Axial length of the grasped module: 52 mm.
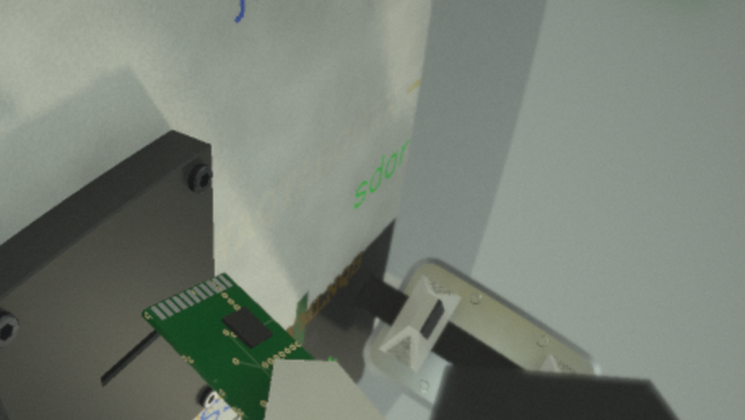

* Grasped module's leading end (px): (184, 291)
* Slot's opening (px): (140, 347)
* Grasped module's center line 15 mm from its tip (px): (234, 341)
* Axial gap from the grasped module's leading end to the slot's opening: 11.7 mm
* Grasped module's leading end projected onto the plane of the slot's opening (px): (142, 269)
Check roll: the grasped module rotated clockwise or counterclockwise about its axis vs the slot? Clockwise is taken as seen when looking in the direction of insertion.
Clockwise
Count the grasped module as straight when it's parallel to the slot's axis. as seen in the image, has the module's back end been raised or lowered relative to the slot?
it's been lowered.
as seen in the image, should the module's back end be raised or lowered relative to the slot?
it should be raised.
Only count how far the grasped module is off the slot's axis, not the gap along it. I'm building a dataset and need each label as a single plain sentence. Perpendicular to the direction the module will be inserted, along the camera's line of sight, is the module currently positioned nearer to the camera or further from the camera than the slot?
It is positioned nearer to the camera.
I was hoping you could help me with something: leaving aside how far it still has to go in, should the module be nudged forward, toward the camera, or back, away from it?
back
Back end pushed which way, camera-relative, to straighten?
Toward the camera.
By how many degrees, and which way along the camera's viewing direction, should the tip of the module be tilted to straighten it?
7.4° away from the camera
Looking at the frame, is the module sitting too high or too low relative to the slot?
Too high
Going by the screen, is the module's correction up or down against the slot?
The correction is down on the screen.
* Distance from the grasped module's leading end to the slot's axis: 22.3 mm
